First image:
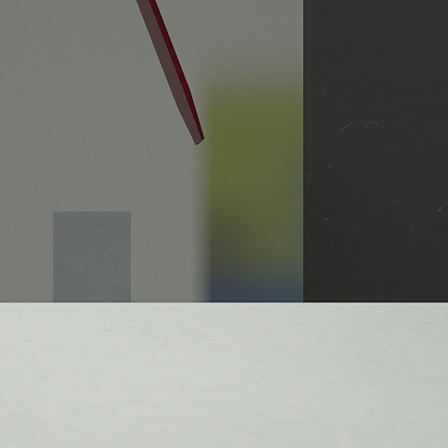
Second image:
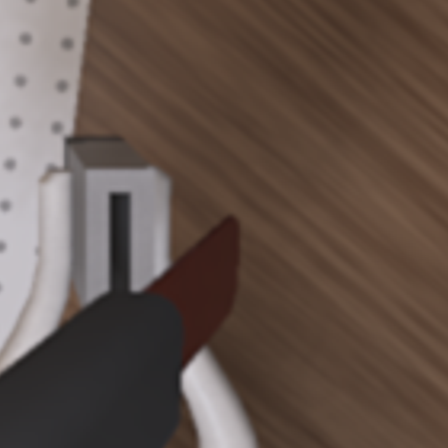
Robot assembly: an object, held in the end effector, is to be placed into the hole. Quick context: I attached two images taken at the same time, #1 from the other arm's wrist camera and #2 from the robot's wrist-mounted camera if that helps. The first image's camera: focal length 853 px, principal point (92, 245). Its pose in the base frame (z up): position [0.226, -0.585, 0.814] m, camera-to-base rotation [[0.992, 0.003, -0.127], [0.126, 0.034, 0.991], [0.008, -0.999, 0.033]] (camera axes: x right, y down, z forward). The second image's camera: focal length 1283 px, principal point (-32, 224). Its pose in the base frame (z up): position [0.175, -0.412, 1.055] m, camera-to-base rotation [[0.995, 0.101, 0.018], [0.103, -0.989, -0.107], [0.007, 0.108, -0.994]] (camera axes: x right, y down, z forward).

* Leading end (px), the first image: (199, 142)
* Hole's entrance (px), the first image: (92, 211)
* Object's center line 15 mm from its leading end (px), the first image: (168, 61)
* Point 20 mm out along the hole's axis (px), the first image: (92, 96)
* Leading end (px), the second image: (238, 255)
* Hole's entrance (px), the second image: (120, 245)
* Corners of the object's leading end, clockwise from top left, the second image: (237, 224), (240, 224), (238, 285), (235, 285)
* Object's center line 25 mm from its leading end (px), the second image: (210, 284)
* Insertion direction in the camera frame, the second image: [0.00, -0.18, 0.98]
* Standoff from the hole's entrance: 12.1 mm
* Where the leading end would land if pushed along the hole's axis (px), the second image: (224, 241)
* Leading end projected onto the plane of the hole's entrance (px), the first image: (199, 211)

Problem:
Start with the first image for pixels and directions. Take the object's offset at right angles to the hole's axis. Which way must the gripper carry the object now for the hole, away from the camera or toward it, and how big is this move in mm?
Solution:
Toward the camera, 1.4 mm.

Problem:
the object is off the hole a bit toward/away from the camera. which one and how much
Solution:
away, 1.4 mm

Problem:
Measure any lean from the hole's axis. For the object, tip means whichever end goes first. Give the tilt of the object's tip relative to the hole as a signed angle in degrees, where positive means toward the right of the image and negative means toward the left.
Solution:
+21.3°

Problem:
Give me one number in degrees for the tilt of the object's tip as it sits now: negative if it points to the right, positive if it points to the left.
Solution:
-21.3°

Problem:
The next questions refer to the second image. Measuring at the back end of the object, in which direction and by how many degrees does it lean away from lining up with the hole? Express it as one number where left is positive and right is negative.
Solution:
+21.3°

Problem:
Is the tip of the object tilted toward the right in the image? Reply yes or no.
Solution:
yes
